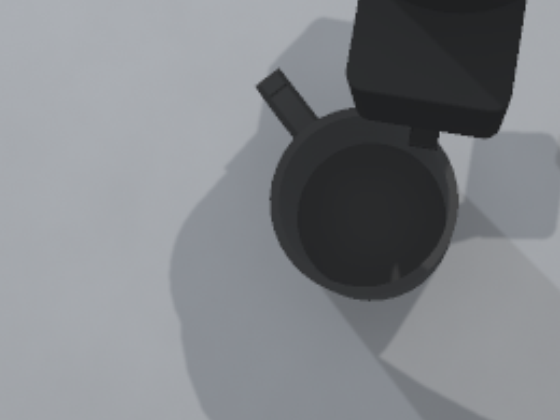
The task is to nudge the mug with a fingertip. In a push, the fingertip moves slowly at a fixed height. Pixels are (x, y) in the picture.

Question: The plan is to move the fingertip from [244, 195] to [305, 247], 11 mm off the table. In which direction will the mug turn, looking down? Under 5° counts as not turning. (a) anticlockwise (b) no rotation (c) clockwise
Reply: a
